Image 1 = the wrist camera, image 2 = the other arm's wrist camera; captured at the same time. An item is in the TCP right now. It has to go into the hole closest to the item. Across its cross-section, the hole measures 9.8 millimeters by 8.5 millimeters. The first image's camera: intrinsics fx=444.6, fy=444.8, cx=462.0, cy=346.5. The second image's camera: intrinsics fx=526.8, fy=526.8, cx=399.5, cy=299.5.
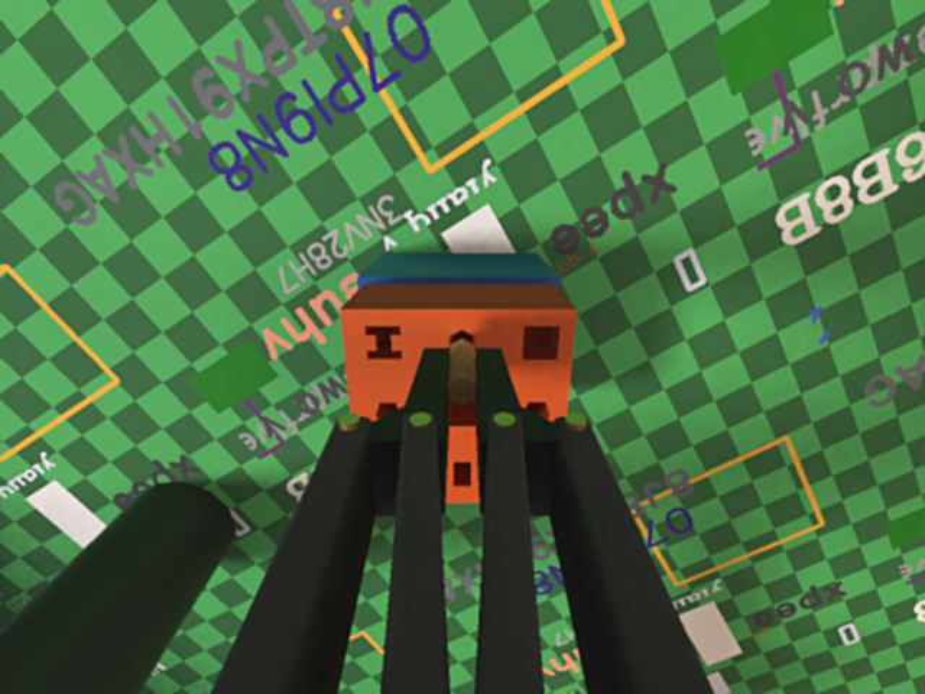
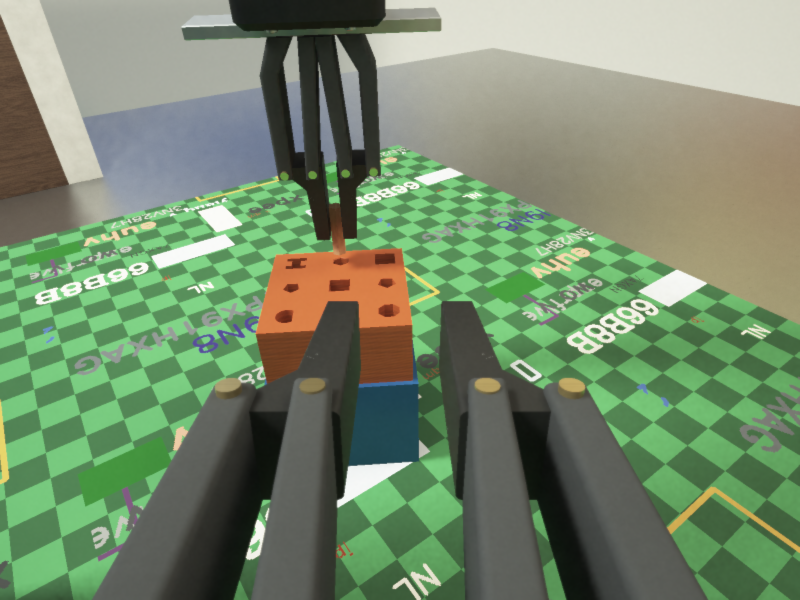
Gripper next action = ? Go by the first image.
It's lined up and straight, so push it straight in.
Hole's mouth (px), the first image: x=462, y=343
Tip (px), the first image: x=462, y=350
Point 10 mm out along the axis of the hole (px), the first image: x=462, y=353
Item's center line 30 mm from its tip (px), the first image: x=462, y=389
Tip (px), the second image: x=339, y=252
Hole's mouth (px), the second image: x=340, y=261
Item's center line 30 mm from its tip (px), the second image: x=335, y=208
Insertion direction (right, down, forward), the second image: [0.02, 0.82, 0.57]
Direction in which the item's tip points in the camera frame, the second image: [0.02, 0.82, 0.57]
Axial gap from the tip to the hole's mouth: 6.8 mm
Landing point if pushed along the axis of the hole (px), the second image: x=340, y=261
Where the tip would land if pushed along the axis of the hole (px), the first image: x=462, y=344
